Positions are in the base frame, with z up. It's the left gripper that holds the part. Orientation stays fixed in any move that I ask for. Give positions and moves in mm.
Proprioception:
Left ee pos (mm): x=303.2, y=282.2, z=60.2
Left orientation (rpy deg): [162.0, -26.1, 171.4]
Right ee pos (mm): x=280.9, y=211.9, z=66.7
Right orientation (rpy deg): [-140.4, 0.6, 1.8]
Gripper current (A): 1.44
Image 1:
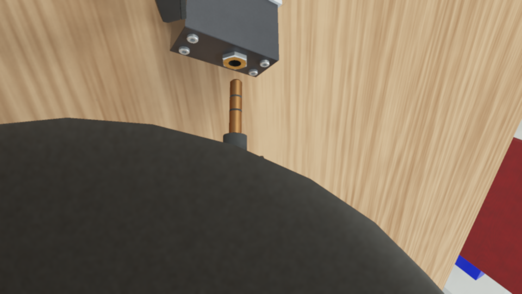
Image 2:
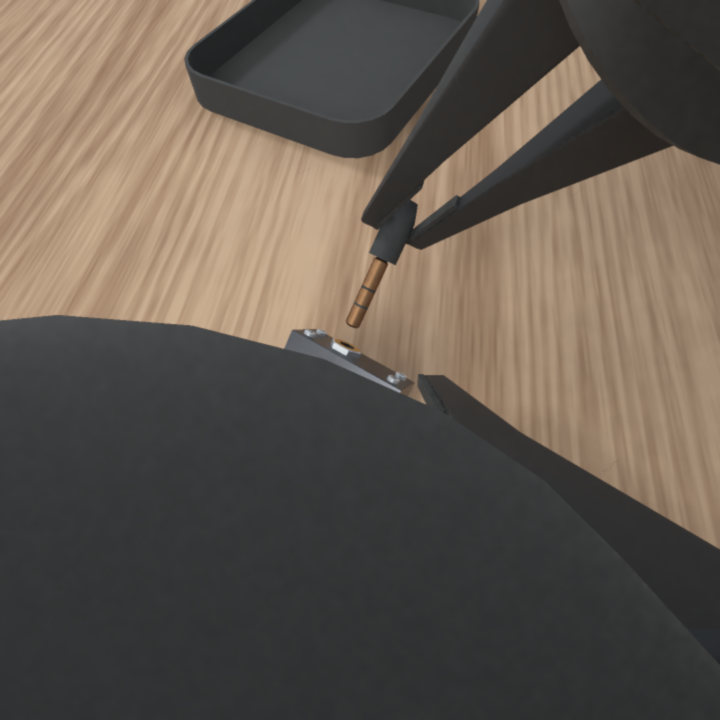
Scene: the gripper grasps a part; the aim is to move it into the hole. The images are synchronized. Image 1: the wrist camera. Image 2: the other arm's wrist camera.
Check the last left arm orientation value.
[162.0, -26.1, 171.4]

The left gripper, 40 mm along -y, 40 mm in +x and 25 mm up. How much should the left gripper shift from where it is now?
x=40.0, y=-40.0, z=25.0
